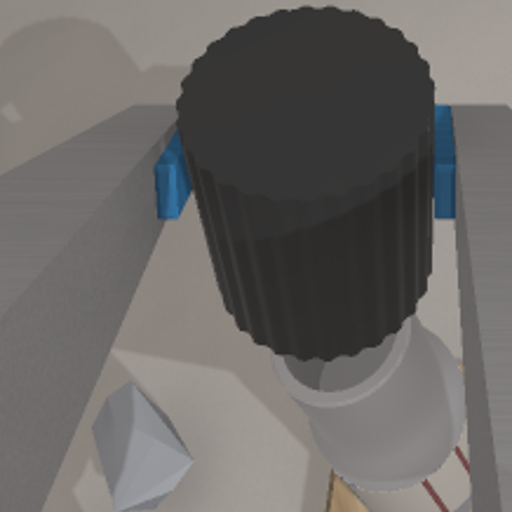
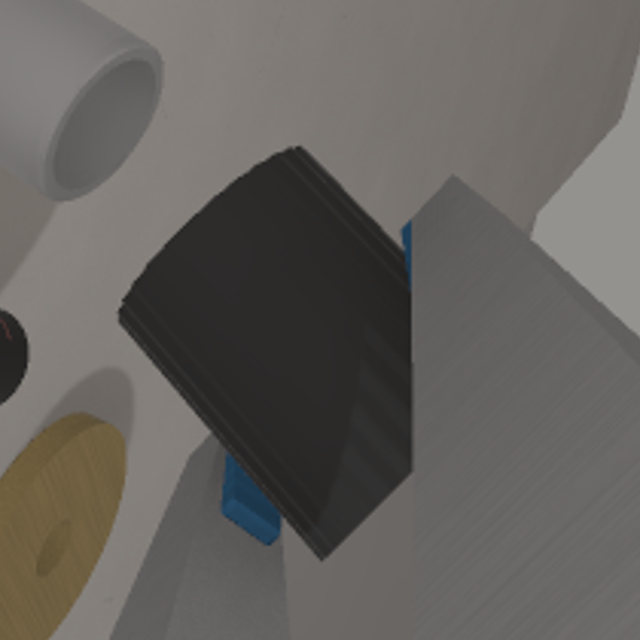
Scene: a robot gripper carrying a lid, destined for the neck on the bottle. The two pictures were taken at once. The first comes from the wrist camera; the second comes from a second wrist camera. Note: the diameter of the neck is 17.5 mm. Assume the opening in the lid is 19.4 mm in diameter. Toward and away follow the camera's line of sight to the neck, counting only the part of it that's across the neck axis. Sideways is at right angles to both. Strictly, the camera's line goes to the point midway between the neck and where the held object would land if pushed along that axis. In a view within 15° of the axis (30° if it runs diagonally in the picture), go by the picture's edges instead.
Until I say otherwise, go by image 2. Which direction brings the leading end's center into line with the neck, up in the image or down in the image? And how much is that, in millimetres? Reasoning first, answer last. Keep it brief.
Leading end at (214, 235), neck at (106, 124)
Gap along the axis ≈ 14.8 mm
Pushed straight on, it lands at (95, 153)
Its miss has a component of 29.6 px down in the image
Scale that way ≈ 10.56 px/mm
Offset = 29.6 / 10.56 = 2.8 mm
Final answer: 2.8 mm up
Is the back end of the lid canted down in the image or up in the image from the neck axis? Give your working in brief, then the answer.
Leading end at (214, 235)
20 mm back along its center line: (366, 402)
If it were straight, that would be at (395, 359)
The difference has a component of 53.1 px down in the image
At about 11.84 px/mm, that's 53.1 / 11.84 = 4.5 mm
Its back end leans asin(4.5 / 20) = 13° that way, so its leading end points up in the image
Final answer: down
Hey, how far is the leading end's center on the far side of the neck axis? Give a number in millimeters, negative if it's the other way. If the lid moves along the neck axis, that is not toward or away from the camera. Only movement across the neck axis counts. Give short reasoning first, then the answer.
Image 2: leading end at (214, 235), neck at (106, 124)
Image 1: leading end at (325, 258), neck at (339, 330)
Let g be the gap along the axis, d the offset away from image 2's camera, and s the offset downward in image 2
s ≈ 2.8 mm
In image 2 it looks 14.0 mm out along the axis: 0.9 g + 0.45 d - 0.01 s = 14.0
In image 1 it looks 3.0 mm across the axis (right is positive): 0.8 d + 0.6 s = 3.0
Solving: g = 14.8 mm, d = 1.6 mm
Final answer: 1.6
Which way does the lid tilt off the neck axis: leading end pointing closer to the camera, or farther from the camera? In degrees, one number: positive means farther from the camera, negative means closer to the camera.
-7
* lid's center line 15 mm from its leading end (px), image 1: (315, 172)
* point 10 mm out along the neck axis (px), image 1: (311, 289)
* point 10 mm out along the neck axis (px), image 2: (186, 178)
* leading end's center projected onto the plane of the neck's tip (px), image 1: (365, 321)
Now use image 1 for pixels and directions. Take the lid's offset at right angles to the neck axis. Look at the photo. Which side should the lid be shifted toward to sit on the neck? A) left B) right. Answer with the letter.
A
